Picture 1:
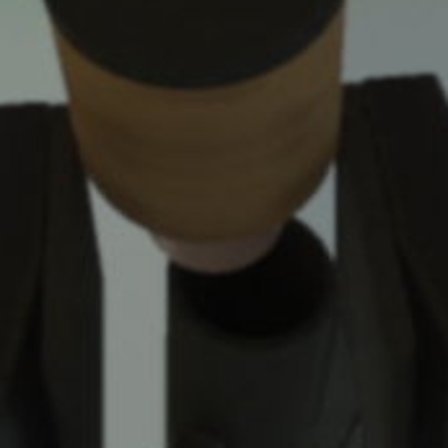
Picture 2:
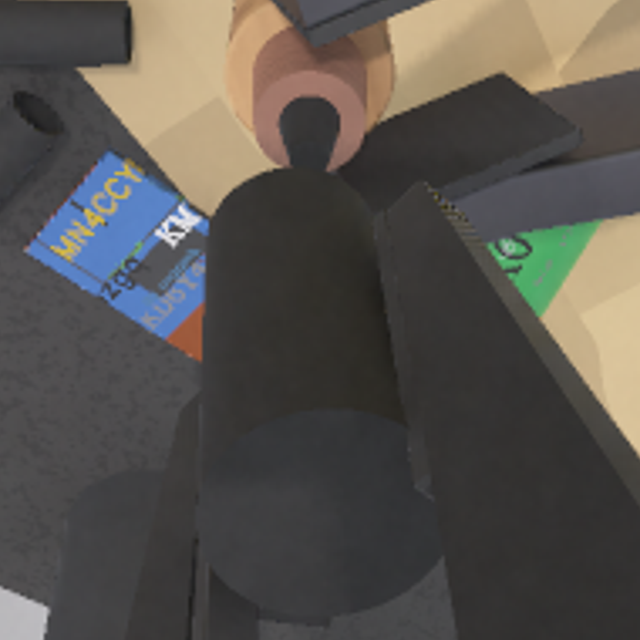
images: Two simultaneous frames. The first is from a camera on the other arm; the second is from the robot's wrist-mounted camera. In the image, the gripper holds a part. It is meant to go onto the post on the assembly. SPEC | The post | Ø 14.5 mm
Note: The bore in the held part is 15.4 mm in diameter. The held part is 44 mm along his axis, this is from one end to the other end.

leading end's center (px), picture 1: (251, 272)
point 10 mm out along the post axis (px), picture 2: (309, 203)
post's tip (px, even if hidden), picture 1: (216, 250)
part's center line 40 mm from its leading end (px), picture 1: (235, 437)
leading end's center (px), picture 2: (292, 247)
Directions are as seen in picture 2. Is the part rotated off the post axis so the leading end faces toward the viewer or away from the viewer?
away
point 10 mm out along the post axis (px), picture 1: (220, 293)
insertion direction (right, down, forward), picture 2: [0.03, -0.56, 0.83]
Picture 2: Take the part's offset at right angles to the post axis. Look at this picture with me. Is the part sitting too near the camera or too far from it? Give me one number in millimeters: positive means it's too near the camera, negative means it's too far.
-4 mm
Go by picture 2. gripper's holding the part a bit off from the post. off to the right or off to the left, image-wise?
to the left
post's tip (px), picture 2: (309, 159)
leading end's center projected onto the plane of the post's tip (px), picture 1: (248, 220)
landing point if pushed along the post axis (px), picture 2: (293, 193)
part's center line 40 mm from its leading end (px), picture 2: (322, 486)
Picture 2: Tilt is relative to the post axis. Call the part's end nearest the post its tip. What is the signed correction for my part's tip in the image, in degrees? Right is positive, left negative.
4°
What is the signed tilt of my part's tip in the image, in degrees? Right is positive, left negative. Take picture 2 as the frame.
-4°
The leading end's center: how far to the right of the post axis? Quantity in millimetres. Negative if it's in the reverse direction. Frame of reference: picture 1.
+3
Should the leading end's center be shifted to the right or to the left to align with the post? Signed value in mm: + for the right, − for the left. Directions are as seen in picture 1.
-3
